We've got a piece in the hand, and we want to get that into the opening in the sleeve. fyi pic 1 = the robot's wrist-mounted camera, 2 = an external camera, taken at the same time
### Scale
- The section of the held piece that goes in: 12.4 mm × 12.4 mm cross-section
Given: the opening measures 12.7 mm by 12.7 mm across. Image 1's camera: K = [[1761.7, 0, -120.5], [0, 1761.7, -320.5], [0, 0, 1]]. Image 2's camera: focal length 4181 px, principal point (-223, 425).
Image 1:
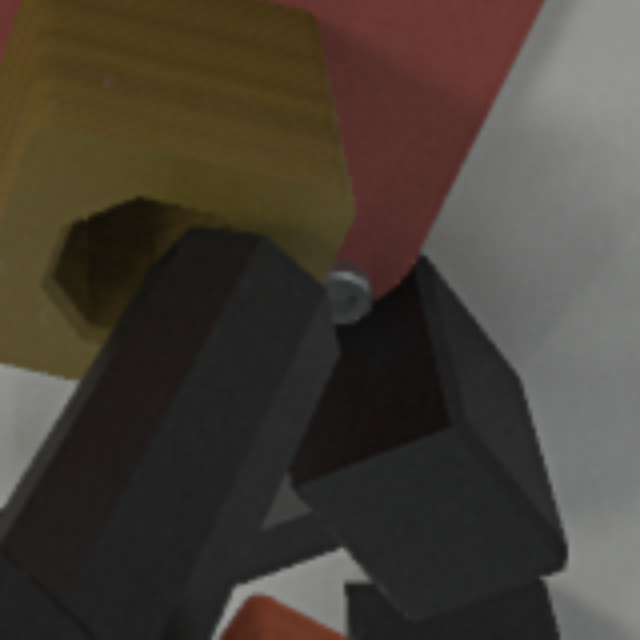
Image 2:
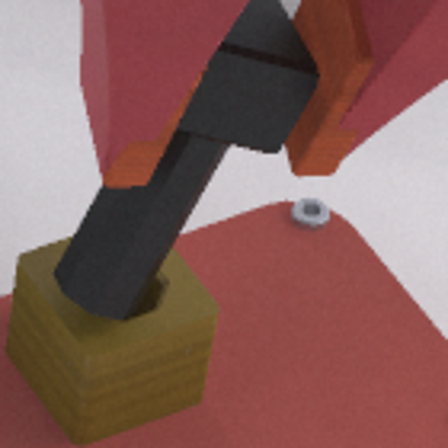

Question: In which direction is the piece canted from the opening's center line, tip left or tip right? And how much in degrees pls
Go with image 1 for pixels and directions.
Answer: 23.8° right
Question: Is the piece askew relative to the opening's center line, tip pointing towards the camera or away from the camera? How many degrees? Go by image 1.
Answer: 7.0° away
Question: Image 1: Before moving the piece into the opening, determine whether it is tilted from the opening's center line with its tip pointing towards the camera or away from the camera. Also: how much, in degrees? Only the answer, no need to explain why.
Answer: 7.0° away
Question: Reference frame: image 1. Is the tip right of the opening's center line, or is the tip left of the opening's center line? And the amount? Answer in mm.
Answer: 6.2 mm right
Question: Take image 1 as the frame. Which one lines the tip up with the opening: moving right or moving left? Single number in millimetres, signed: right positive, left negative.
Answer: -6.2
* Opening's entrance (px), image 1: (150, 279)
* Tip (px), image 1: (244, 307)
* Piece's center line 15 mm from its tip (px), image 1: (161, 463)
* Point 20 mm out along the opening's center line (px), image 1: (164, 532)
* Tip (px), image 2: (94, 291)
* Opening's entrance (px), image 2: (118, 283)
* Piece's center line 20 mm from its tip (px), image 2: (155, 183)
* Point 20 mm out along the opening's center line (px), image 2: (133, 187)
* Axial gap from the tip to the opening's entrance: 2.9 mm
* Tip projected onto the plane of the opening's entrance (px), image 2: (92, 305)
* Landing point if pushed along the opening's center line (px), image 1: (240, 274)
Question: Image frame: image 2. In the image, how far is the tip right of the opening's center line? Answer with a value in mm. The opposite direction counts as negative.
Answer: -3.2
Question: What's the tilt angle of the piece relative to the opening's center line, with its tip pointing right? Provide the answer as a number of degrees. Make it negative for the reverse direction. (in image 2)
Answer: -18.2
